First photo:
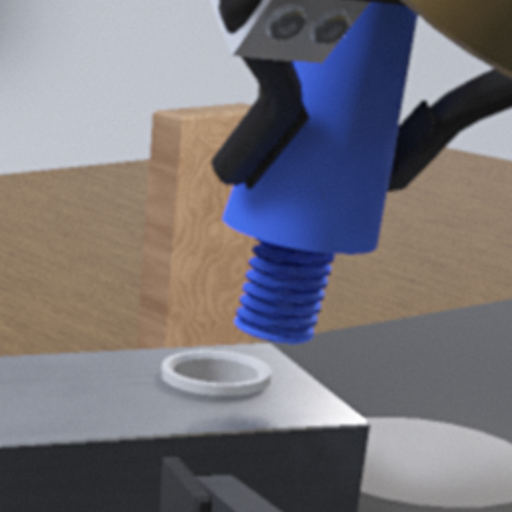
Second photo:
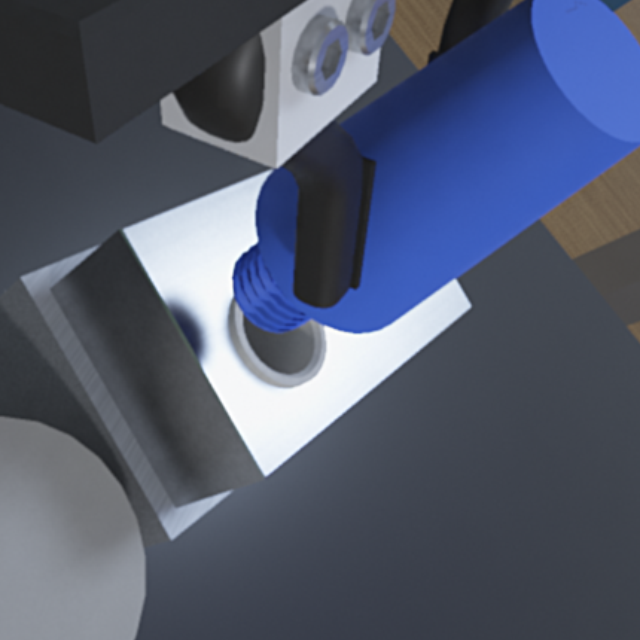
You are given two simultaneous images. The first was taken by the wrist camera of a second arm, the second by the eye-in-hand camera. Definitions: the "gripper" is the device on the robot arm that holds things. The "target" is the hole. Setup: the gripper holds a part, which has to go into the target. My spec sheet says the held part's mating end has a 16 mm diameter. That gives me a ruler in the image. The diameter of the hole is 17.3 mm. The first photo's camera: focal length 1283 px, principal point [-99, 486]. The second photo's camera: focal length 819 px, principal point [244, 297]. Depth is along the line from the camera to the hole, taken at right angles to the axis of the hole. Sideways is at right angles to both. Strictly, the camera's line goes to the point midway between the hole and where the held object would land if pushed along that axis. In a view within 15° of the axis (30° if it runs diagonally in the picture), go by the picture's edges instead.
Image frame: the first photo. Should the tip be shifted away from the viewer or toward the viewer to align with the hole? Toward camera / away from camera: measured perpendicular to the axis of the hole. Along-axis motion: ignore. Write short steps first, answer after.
The first photo: tip at [272, 330], hole at [216, 367]
The second photo: tip at [269, 290], hole at [283, 328]
Let g be the gap along the axis, d the offset away from the first photo's camera, and s the offset to the right in the first photo
s ≈ 10.2 mm
In the first photo it looks 8.0 mm out along the axis: 0.95 g + 0.32 d - 0.01 s = 8.0
In the second photo it looks -6.7 mm across the axis (down is positive): 0.94 d - 0.33 s = -6.7
Solving: g = 9.7 mm, d = -3.5 mm
So: Away
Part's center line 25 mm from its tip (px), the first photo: [305, 206]
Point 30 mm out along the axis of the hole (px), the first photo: [230, 222]
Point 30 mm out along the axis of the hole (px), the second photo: [402, 265]
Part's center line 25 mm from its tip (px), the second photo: [358, 228]
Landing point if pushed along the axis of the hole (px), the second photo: [235, 310]
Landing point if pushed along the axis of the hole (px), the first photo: [267, 377]

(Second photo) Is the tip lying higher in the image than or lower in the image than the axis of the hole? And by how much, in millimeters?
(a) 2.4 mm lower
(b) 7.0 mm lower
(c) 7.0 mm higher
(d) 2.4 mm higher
c

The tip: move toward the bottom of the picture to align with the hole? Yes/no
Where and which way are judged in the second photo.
Yes
